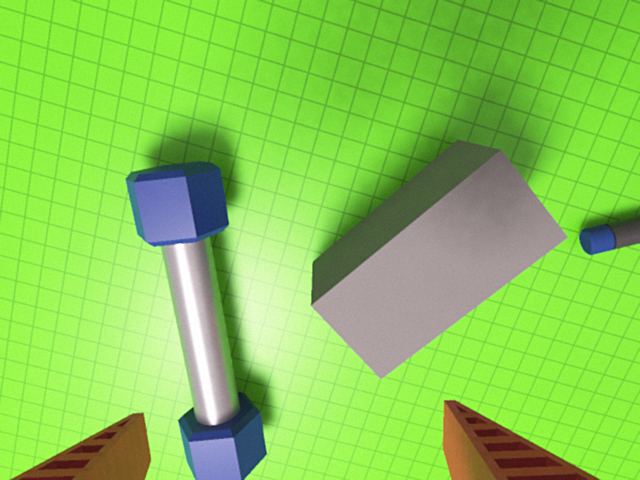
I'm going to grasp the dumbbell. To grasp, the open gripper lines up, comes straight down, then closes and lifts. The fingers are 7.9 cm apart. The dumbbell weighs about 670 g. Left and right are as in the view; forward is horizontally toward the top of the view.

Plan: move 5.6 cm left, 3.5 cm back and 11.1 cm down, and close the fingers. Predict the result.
It slips out of the fingers as they lift.

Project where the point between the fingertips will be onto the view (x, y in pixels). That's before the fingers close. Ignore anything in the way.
(194, 350)

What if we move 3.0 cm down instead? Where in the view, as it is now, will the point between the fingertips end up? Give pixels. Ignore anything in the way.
(299, 370)

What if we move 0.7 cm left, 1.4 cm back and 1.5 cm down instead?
(274, 439)

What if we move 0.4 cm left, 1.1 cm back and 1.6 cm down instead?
(285, 429)

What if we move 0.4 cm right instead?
(309, 430)
